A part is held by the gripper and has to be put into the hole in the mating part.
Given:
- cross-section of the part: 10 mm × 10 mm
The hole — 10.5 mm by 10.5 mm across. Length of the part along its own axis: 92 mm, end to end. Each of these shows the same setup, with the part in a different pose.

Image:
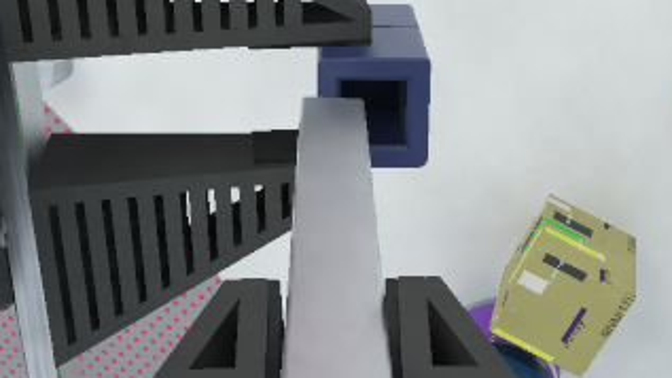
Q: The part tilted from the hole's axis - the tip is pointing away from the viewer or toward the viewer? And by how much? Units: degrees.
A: 0°
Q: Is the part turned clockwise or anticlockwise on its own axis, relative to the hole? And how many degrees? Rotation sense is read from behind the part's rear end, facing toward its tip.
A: 4° clockwise

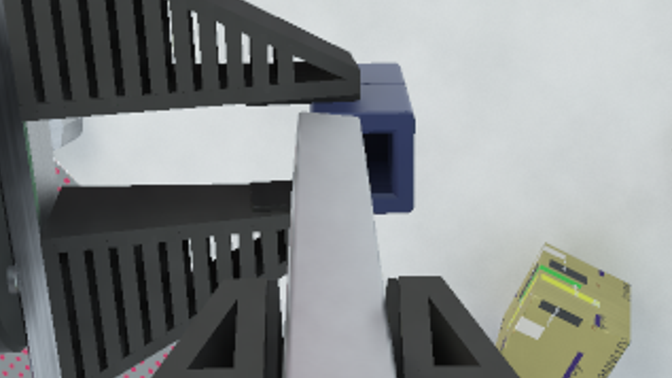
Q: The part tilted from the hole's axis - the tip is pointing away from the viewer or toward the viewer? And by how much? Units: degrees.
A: 1° toward
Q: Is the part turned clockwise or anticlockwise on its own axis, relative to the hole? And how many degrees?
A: 7° clockwise

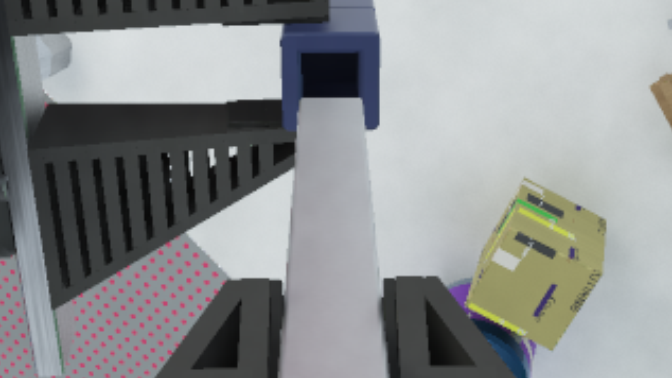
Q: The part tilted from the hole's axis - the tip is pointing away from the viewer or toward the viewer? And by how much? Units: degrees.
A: 0°
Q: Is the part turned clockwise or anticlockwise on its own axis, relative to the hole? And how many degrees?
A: 0°

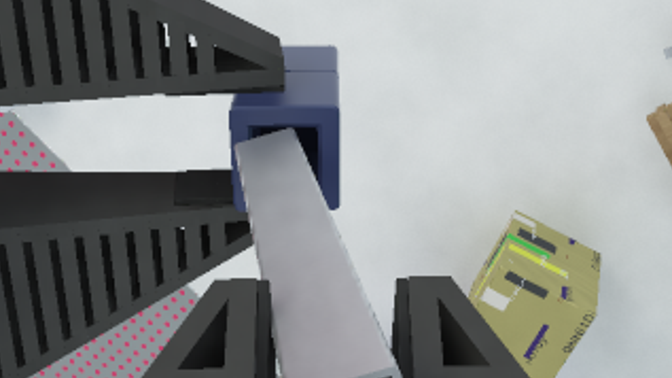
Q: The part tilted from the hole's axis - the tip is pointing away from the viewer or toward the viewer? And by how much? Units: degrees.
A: 6° away
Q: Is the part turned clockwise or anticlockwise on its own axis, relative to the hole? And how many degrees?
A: 14° anticlockwise

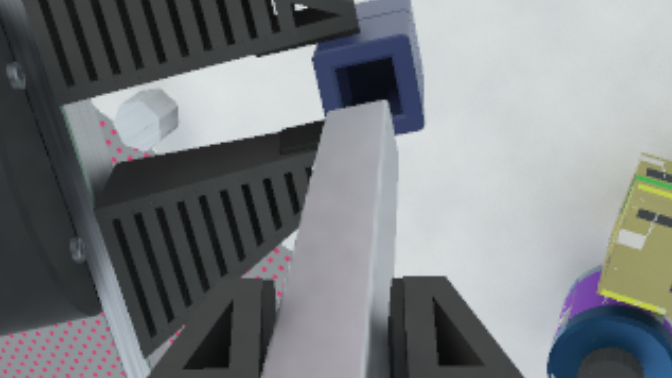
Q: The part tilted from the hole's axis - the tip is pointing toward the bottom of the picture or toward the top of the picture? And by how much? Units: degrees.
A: 0°
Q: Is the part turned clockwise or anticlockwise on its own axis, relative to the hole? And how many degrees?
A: 0°

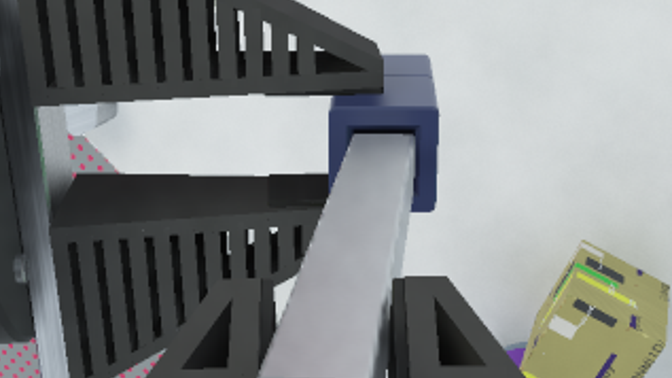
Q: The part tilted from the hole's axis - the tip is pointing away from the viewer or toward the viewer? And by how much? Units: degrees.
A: 3° away
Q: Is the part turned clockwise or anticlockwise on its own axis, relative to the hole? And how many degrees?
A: 0°

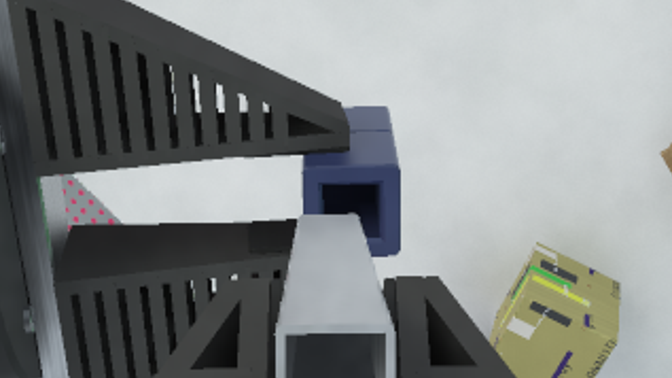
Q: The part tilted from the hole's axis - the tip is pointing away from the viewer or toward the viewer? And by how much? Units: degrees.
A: 15° away
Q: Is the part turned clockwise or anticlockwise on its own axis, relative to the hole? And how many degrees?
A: 1° clockwise

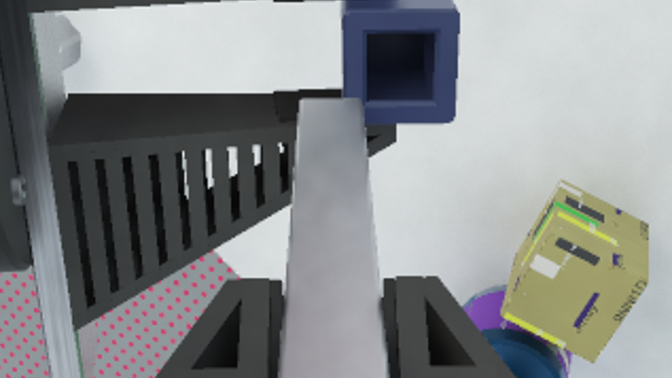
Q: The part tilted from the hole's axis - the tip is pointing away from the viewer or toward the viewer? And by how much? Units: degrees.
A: 0°
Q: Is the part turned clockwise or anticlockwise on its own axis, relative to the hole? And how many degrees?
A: 0°
